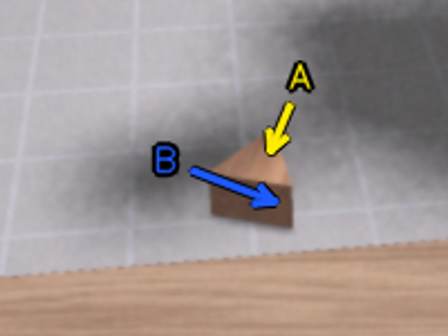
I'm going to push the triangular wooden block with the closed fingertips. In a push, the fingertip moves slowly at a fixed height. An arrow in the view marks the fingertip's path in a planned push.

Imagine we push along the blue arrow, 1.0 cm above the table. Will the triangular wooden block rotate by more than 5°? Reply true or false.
true

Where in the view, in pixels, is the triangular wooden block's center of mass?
(258, 183)

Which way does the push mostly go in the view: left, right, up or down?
right

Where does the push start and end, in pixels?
From (193, 170) to (274, 201)
